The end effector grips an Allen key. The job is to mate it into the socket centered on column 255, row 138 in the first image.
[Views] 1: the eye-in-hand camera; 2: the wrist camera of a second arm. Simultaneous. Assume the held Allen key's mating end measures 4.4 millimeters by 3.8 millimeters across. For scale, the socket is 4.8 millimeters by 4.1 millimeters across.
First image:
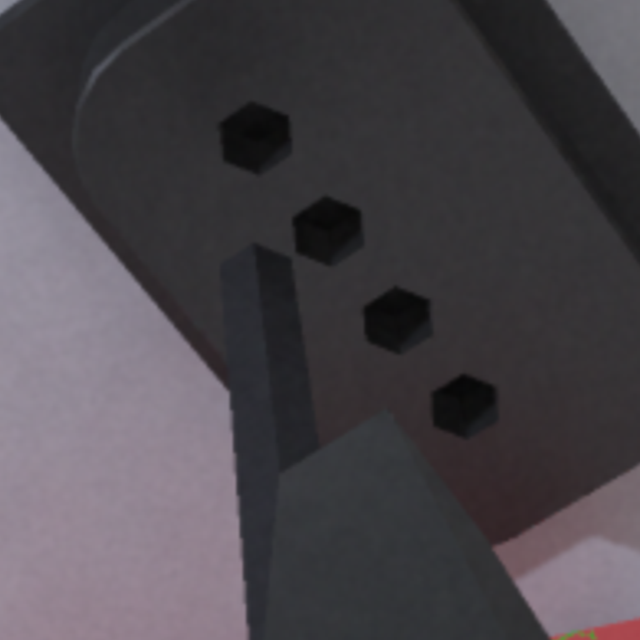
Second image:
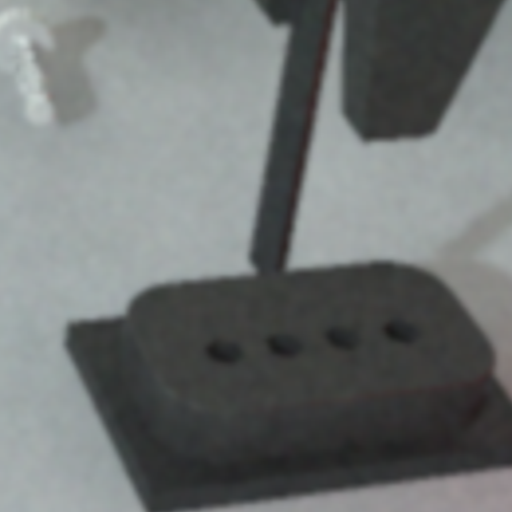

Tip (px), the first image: (256, 278)
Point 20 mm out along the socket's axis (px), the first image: (261, 287)
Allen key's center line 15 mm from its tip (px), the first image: (271, 408)
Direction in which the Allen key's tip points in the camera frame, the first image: [0.00, -0.45, 0.89]
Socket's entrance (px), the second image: (224, 352)
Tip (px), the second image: (266, 265)
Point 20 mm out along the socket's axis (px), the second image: (253, 207)
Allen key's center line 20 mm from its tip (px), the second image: (297, 105)
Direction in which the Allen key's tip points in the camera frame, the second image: [-0.08, 0.81, 0.58]
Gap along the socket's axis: 13 mm
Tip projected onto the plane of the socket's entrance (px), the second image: (247, 359)
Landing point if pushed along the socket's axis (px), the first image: (253, 180)
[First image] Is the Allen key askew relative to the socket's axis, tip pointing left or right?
Left
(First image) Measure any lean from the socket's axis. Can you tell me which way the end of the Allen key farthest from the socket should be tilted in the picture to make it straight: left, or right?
Left
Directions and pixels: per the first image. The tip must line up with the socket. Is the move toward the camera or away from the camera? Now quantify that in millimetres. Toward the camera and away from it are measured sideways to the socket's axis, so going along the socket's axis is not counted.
3 mm toward
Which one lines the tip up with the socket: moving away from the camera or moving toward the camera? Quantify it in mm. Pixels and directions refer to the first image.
3 mm toward
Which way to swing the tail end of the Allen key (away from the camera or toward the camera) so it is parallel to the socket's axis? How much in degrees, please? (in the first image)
1° away
